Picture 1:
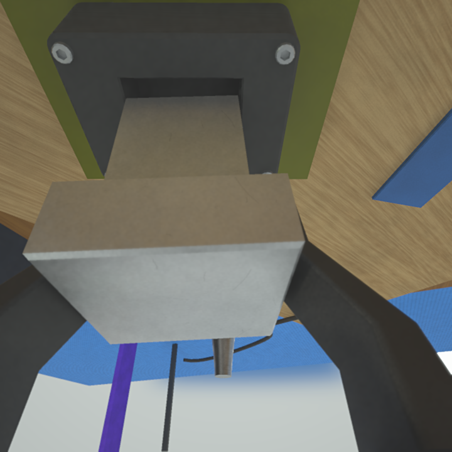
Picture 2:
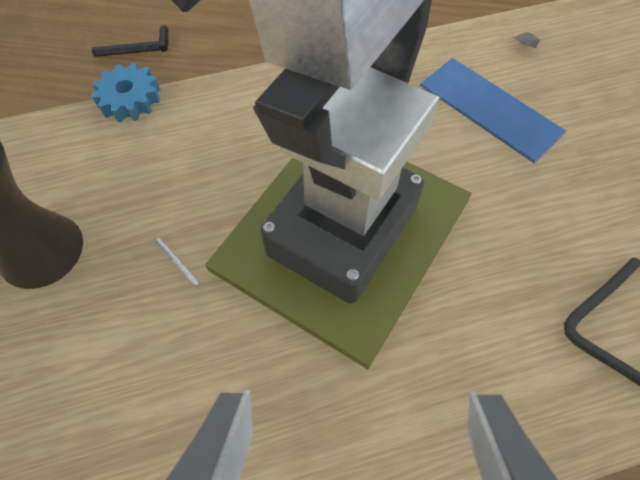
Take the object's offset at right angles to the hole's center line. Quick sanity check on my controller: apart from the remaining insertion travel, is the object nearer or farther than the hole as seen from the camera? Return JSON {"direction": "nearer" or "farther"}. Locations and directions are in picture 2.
{"direction": "farther"}
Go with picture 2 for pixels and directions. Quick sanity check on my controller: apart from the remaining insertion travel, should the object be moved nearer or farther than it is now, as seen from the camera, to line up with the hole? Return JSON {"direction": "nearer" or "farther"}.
{"direction": "nearer"}
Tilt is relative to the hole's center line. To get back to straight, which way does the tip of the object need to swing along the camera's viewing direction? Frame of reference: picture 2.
Away from the camera
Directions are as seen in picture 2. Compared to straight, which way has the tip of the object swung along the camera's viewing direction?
Toward the camera
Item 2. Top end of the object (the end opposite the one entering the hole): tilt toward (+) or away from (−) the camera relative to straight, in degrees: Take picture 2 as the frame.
-3°
